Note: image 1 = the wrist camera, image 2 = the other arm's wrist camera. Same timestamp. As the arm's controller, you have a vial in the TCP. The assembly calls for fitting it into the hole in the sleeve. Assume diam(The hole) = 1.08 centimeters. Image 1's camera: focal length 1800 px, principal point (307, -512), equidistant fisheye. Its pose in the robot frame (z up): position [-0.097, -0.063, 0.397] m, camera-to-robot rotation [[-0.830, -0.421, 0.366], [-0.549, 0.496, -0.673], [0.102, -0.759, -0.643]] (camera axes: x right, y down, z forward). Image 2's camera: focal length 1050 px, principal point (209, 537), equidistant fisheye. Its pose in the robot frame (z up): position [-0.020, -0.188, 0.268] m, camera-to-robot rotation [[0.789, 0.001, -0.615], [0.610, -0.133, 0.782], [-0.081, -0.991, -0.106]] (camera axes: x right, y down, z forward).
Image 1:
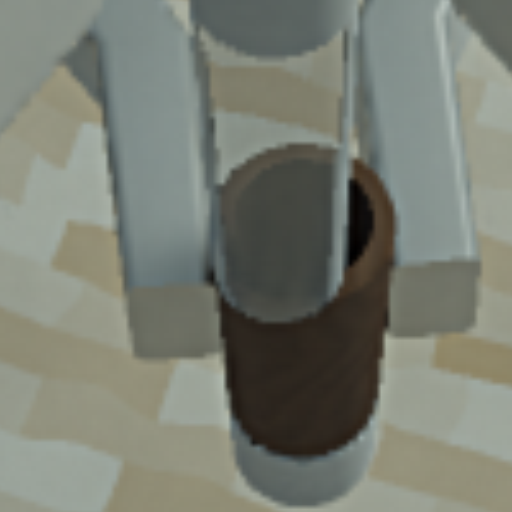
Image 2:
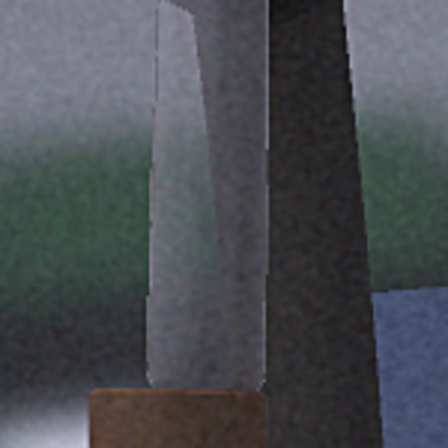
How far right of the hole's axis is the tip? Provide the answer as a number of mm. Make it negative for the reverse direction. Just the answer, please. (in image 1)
-1.9

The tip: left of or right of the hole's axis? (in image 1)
left

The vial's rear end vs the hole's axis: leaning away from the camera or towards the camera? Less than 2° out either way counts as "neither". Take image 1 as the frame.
neither

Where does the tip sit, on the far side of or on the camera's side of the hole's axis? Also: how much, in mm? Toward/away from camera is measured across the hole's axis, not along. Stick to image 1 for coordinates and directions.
camera's side, 4.3 mm

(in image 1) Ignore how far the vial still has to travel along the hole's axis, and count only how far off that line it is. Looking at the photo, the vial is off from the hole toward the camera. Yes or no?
Yes
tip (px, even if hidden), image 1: (279, 269)
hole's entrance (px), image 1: (303, 220)
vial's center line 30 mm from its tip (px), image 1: (275, 74)
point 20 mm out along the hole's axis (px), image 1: (303, 91)
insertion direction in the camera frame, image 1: [0.00, 0.76, 0.65]
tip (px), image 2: (205, 390)
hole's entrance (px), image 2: (178, 390)
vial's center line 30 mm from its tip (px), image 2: (211, 49)
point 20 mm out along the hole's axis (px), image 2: (183, 145)
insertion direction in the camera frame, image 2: [-0.02, 0.99, 0.11]
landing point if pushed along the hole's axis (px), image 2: (205, 392)
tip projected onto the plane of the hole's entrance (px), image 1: (279, 270)

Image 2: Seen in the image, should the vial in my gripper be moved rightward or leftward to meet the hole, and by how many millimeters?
Leftward, 2.2 mm

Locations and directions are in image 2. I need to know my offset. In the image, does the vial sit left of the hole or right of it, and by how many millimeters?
Right of it, 2.2 mm
